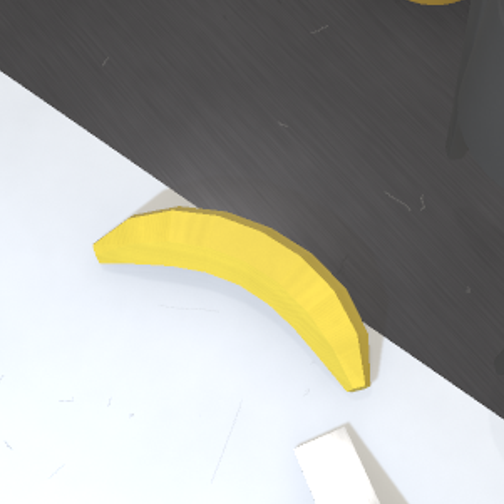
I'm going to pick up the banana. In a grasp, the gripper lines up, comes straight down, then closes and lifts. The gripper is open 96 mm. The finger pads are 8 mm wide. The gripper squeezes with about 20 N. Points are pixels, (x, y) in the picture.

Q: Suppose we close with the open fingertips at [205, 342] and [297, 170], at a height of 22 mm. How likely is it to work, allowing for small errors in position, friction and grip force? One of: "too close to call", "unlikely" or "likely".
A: too close to call
